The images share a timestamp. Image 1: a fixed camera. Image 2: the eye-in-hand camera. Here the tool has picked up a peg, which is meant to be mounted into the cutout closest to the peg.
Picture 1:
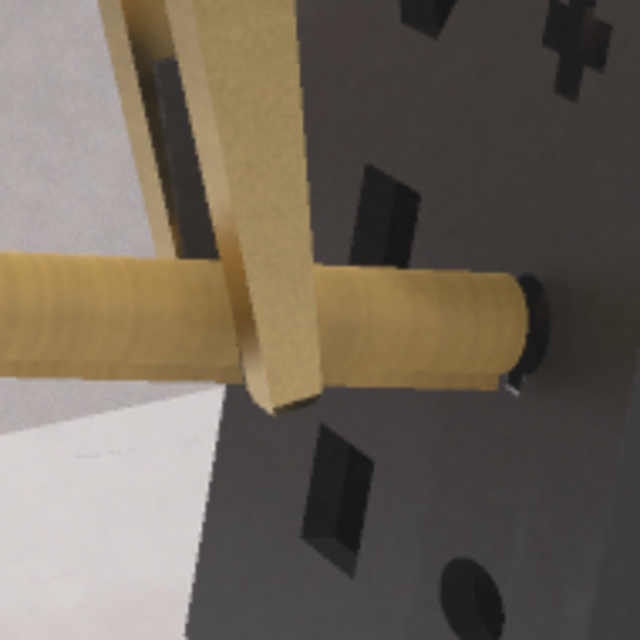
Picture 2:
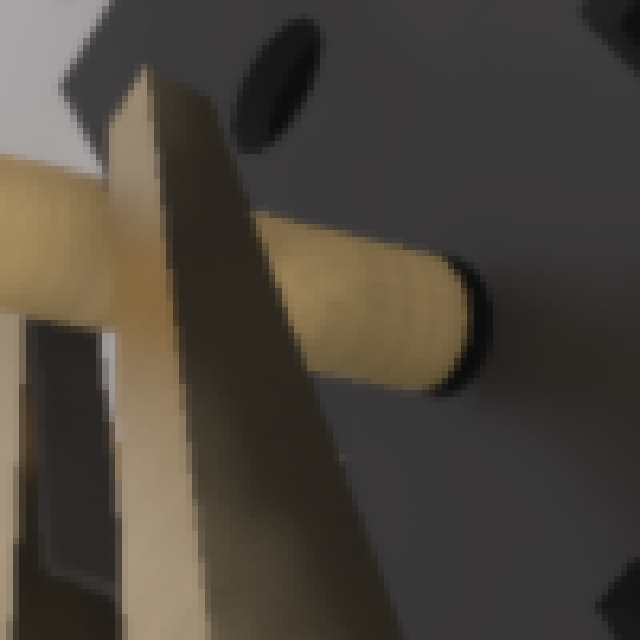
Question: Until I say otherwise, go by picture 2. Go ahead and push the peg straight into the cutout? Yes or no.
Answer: Yes. It's lined up and straight, so guide it straight in.
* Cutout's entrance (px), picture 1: (522, 325)
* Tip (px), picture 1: (501, 323)
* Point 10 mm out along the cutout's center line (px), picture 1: (454, 322)
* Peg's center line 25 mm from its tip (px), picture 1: (325, 316)
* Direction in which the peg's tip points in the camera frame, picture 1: [0.84, 0.02, 0.54]
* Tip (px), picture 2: (416, 321)
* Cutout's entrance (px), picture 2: (440, 325)
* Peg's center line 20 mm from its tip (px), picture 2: (253, 286)
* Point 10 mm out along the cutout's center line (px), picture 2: (362, 308)
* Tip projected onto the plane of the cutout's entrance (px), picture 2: (440, 326)
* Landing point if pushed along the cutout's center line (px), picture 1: (523, 324)
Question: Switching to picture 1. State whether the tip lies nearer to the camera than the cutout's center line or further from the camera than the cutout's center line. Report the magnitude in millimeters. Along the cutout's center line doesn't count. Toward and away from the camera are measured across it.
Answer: 0.0 mm
